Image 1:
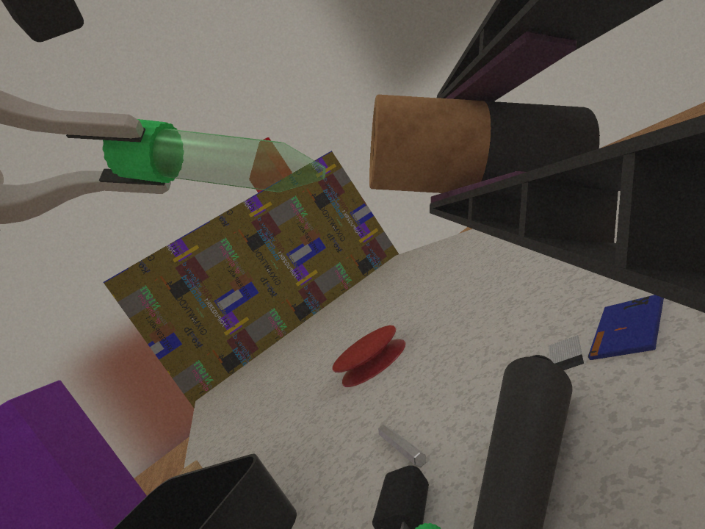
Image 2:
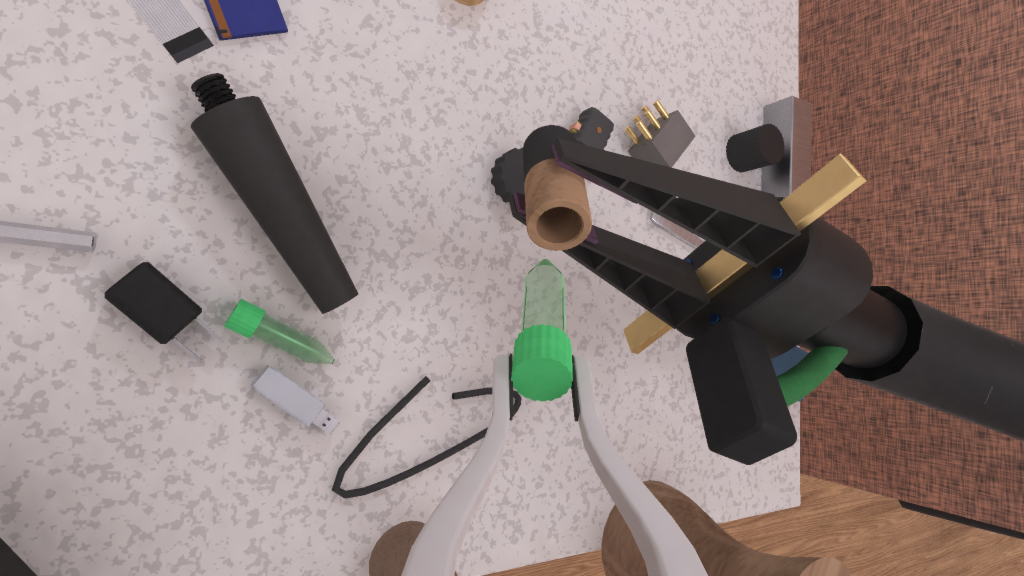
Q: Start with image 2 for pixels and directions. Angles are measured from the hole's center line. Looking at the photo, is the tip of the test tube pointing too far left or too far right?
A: It's pointing too far right.

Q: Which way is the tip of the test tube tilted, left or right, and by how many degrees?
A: Right, 3.3 degrees

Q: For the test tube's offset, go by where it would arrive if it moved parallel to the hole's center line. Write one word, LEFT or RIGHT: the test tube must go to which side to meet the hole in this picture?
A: RIGHT

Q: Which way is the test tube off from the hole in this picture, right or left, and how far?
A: Left, 5.7 mm

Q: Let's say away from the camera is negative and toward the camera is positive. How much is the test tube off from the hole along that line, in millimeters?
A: -5.2 mm

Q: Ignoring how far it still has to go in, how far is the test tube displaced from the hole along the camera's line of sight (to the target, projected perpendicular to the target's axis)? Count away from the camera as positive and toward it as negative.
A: +5.2 mm

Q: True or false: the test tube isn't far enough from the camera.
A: False

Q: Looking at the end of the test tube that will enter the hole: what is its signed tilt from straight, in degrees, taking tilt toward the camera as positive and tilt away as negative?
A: -10.0°

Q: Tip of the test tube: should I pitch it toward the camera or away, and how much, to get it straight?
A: Toward, 10.0°

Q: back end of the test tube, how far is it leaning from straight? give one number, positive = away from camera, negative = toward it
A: -10.0°
